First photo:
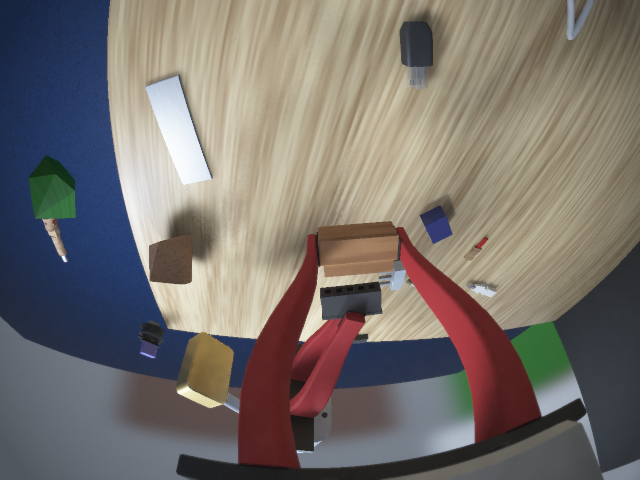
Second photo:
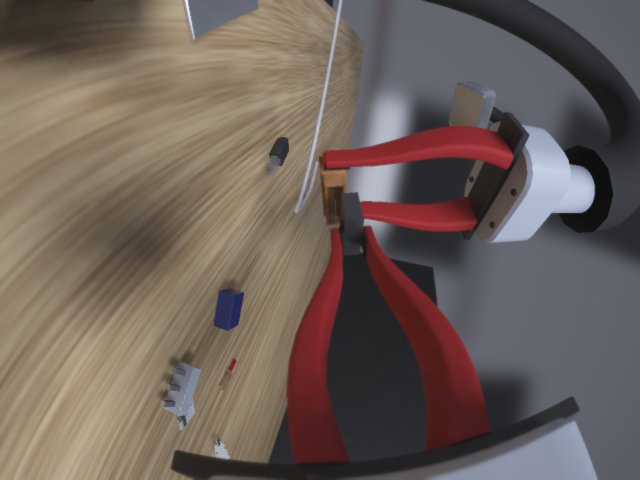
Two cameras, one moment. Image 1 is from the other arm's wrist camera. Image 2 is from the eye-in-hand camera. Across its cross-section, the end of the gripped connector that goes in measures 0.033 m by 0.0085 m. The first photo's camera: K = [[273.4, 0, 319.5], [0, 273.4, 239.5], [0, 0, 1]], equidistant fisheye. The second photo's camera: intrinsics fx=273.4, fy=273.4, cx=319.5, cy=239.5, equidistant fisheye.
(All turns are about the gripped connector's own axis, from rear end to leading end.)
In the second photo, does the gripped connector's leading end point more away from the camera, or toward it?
Away
